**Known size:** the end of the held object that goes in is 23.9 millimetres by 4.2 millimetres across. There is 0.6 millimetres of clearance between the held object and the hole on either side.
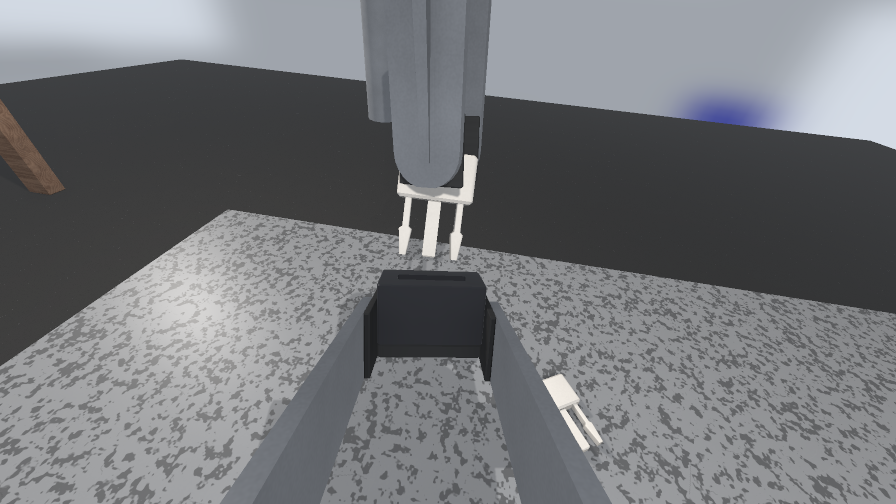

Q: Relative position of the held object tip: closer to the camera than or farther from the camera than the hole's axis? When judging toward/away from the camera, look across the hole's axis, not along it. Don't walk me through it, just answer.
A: Farther

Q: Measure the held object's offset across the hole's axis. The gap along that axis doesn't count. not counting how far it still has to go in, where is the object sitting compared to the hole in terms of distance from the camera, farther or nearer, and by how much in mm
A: farther, 5.5 mm

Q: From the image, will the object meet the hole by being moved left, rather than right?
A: No

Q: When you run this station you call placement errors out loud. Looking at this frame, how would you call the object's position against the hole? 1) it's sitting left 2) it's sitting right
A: 1

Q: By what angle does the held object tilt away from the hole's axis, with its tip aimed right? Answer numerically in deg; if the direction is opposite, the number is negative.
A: -4

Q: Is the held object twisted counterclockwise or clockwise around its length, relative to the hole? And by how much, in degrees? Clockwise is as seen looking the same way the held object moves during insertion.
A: 0 degrees

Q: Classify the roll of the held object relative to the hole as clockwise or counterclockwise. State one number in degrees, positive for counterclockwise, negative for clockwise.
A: 0

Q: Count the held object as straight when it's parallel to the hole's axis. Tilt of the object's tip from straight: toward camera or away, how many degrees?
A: Toward, 10°

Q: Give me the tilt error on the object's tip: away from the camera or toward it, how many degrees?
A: Toward the camera, 10°

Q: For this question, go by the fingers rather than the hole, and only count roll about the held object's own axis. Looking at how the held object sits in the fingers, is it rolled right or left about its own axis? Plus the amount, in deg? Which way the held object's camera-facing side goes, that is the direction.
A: 24 degrees right
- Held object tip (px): [428, 256]
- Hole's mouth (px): [432, 277]
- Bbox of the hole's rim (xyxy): [396, 274, 467, 281]
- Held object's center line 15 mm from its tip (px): [432, 216]
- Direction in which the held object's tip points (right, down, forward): [-0.12, 0.99, 0.07]
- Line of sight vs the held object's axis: 85 degrees
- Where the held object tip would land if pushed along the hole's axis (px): [427, 272]
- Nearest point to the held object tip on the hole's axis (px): [432, 260]
